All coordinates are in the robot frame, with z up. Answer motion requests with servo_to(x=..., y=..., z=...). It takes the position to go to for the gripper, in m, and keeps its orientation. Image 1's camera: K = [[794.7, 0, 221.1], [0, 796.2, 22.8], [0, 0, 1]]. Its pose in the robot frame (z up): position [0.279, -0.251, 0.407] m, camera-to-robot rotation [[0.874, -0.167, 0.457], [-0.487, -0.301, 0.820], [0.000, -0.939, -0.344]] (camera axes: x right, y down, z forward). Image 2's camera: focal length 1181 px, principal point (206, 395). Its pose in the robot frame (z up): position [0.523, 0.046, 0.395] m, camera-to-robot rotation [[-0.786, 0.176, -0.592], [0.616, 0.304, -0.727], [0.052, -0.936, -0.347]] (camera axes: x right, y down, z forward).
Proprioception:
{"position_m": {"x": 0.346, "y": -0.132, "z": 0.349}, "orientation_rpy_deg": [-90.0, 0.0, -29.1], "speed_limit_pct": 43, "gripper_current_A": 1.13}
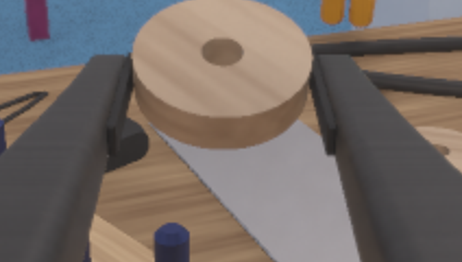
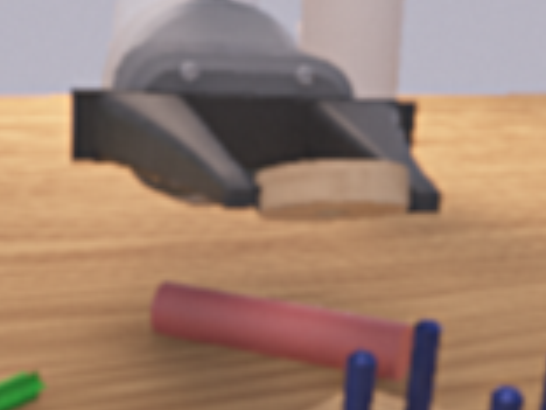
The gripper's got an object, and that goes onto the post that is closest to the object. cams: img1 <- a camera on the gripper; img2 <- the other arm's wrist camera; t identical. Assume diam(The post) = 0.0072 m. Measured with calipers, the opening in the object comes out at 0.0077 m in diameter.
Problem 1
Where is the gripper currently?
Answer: {"x": 0.346, "y": -0.132, "z": 0.349}
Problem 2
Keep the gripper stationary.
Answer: servo_to(x=0.346, y=-0.132, z=0.349)
